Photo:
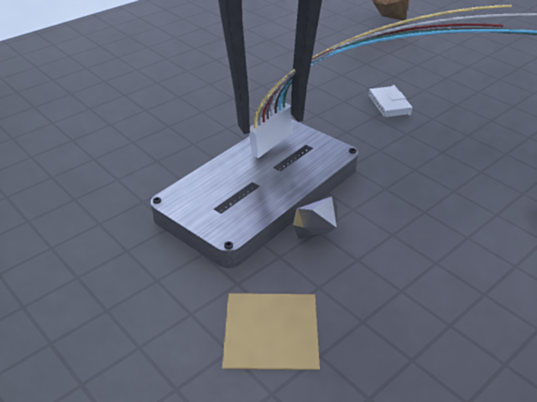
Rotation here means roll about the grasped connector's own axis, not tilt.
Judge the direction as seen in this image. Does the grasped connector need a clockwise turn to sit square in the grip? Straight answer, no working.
yes

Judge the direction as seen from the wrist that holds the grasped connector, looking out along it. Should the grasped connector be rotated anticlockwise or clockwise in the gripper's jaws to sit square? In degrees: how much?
25.1° clockwise

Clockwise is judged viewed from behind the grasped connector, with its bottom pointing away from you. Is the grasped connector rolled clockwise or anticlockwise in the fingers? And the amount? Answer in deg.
25.1° anticlockwise
